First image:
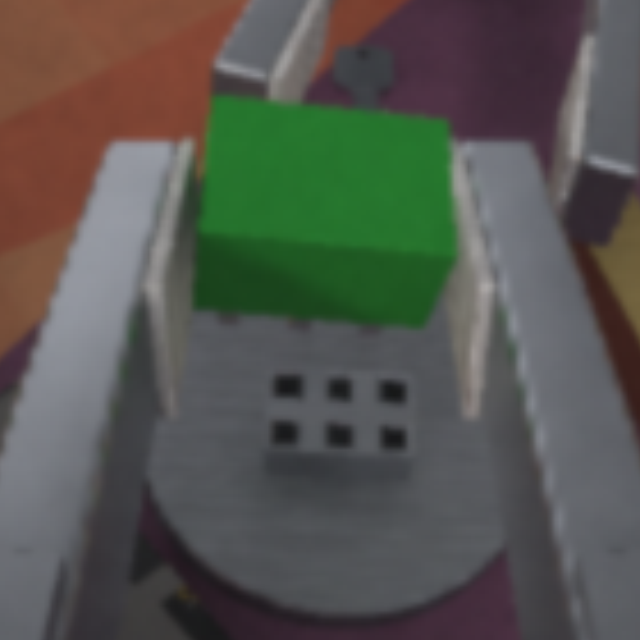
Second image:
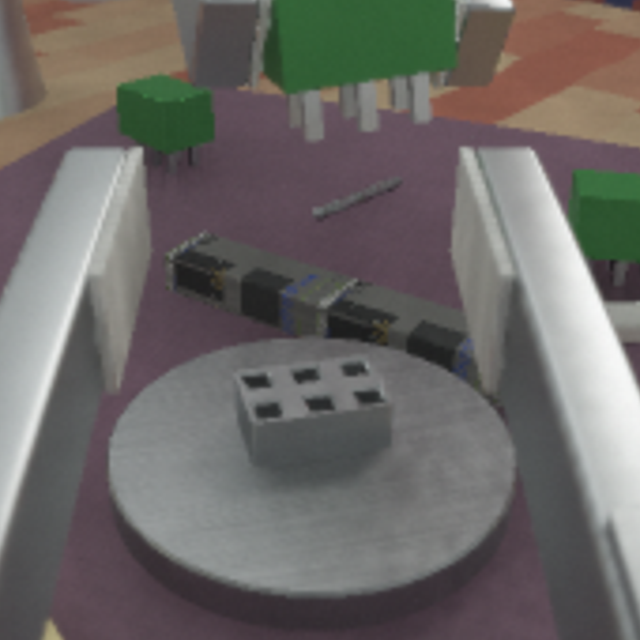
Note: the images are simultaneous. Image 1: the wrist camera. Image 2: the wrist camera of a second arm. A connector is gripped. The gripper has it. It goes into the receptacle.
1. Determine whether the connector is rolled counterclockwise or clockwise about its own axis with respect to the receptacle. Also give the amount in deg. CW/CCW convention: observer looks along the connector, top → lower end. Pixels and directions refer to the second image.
Counterclockwise, 1°
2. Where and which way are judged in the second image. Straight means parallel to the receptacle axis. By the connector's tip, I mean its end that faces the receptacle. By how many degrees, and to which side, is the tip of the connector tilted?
6° to the right
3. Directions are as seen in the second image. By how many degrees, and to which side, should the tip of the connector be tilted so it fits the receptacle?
6° to the left
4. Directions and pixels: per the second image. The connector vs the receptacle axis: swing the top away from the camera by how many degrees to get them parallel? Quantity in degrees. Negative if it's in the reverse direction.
-2
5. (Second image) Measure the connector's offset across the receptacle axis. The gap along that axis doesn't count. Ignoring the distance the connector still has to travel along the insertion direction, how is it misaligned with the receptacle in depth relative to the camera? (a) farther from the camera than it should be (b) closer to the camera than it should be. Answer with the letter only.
a
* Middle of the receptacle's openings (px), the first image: (341, 410)
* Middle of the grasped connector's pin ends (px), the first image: (299, 290)
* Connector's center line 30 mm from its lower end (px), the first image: (327, 188)
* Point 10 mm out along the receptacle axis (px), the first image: (344, 388)
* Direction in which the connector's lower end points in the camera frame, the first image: [-0.15, 0.55, 0.82]
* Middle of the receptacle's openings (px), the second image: (313, 387)
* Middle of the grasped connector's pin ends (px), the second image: (358, 121)
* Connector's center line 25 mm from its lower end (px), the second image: (349, 9)
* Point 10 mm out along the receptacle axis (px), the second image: (314, 351)
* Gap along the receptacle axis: 60.9 mm
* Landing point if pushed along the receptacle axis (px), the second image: (349, 358)
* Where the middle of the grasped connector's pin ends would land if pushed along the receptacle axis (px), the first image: (286, 447)
